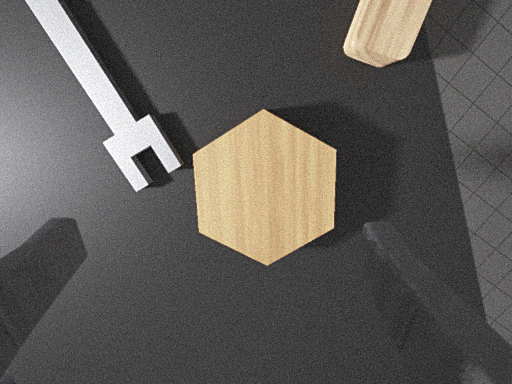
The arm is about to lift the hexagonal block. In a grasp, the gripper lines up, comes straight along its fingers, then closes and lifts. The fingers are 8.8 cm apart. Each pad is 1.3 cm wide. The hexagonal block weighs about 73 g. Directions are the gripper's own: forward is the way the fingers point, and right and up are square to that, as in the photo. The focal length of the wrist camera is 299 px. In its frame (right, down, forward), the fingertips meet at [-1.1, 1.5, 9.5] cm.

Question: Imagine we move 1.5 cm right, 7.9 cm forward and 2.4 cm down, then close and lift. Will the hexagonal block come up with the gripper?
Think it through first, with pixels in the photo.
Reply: Open fingertips: [187, 187] and [337, 189]
Their height above the table: 1.3 cm
Way in: clear.
The fingers overlap it by 1.3 cm from their tips.
Width at the pads: 7.6 cm
Once gripped, the pads press on it head-on.
Weight: about 73 g
Center of mass: [264, 187]
The pads can hold that.
Answer: Yes
